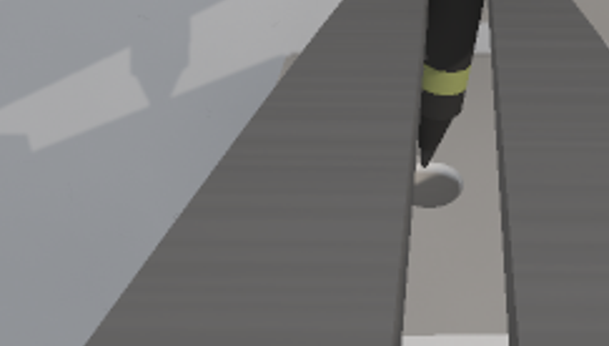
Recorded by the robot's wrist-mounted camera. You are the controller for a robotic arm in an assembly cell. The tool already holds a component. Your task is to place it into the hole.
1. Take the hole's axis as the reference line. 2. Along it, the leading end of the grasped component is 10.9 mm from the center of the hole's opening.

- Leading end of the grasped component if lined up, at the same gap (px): [429, 132]
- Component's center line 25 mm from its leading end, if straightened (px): [422, 26]
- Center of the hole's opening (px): [429, 184]
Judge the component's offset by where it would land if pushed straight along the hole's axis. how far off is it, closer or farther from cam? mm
closer, 9 mm
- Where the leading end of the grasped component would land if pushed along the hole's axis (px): [424, 219]
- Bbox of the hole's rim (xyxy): [399, 164, 459, 205]
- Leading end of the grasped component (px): [424, 166]
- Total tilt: 9 degrees
